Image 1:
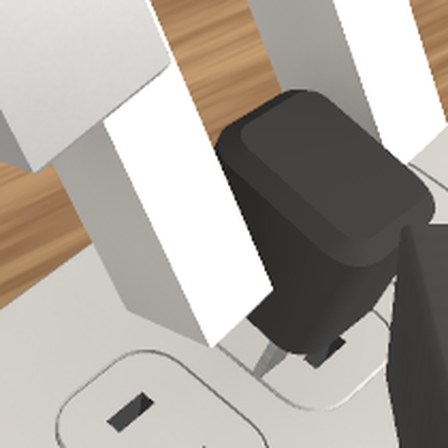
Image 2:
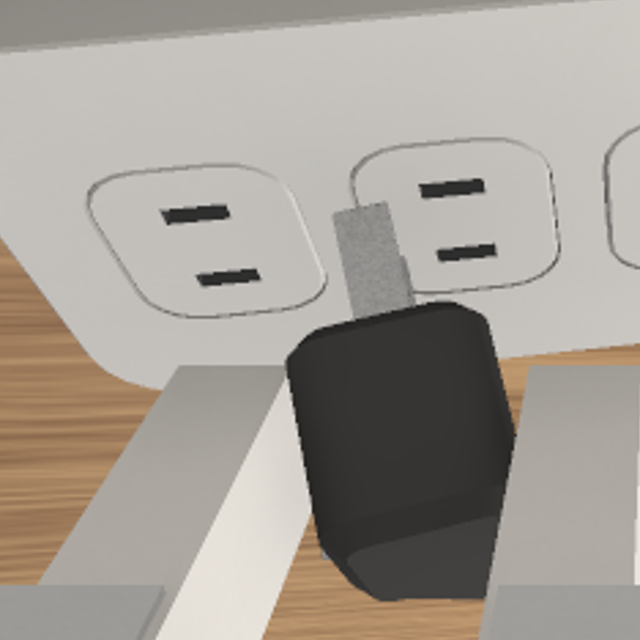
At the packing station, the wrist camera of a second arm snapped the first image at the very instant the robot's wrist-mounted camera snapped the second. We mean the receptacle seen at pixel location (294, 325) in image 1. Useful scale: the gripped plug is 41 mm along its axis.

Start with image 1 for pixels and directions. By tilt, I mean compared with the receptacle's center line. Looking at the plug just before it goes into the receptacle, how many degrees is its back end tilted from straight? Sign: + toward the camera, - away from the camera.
-3.1°
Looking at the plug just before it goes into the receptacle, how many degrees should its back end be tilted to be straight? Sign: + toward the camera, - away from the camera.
+3.1°
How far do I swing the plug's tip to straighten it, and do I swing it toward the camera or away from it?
3.1°, away from the camera
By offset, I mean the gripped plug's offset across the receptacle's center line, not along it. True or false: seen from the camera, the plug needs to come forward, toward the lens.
False
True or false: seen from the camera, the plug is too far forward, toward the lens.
True
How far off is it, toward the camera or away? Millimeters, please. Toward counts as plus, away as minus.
+7.3 mm
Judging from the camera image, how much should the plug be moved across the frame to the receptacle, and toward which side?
8.0 mm toward the right
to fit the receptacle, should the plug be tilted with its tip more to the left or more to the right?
right
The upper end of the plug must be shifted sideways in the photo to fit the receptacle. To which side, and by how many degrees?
Left, 10.7°
